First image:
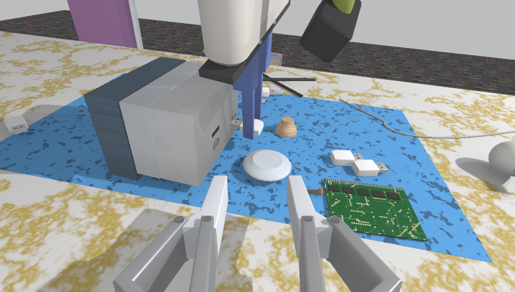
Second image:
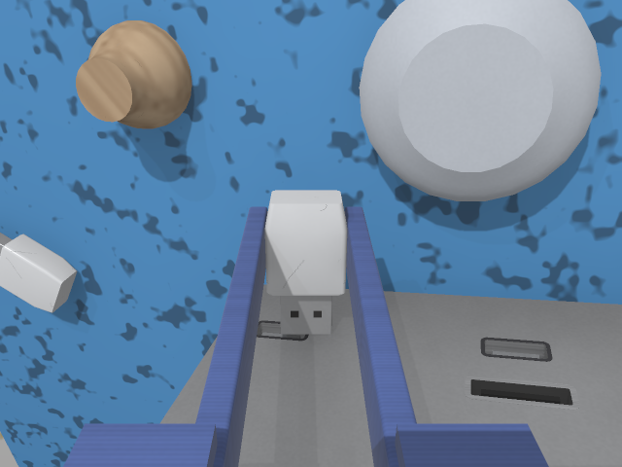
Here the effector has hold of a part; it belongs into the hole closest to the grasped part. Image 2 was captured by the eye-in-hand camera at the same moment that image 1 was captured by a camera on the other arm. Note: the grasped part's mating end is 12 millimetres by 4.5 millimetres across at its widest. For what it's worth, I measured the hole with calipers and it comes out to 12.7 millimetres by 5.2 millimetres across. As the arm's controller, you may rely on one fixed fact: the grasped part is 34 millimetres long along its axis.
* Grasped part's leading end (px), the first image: [232, 121]
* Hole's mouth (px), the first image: [233, 118]
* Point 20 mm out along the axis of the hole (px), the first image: [250, 121]
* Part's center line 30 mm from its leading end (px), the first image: [257, 128]
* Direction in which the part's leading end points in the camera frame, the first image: [-0.94, -0.28, 0.21]
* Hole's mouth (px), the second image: [281, 330]
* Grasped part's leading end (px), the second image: [306, 329]
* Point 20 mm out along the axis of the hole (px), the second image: [271, 258]
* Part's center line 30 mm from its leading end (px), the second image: [306, 213]
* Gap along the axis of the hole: 0.8 mm
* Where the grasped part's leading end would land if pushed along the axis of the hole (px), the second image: [306, 332]
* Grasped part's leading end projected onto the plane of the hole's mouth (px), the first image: [231, 120]

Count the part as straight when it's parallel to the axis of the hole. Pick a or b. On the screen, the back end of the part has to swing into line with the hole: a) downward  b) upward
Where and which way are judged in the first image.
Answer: b

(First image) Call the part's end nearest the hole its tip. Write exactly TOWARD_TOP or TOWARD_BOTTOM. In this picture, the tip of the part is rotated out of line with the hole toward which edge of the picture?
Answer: TOWARD_TOP

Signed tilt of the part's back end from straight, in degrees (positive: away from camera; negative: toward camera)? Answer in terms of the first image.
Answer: -3°

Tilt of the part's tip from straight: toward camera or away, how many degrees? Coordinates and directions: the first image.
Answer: Away, 3°

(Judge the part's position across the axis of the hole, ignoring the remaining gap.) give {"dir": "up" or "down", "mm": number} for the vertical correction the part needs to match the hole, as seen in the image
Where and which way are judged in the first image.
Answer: {"dir": "up", "mm": 3.3}

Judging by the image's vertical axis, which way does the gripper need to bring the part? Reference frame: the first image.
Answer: Up

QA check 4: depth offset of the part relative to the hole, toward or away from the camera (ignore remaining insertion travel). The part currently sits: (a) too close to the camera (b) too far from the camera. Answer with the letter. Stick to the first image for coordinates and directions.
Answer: a

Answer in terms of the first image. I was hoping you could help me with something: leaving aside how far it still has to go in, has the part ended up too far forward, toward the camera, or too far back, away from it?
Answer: forward

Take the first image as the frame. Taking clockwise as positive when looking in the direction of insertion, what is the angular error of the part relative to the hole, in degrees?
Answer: -15°

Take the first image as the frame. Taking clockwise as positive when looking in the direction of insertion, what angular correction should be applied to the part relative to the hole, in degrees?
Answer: 15°

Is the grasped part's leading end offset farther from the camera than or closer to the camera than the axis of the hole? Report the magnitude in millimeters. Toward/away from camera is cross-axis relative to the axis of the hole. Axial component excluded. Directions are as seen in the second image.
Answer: Closer, 2.1 mm

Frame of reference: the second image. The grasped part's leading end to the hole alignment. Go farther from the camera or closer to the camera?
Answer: Farther

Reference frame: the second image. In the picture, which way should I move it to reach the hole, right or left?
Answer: left

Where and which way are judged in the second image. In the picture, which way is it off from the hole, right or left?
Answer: right
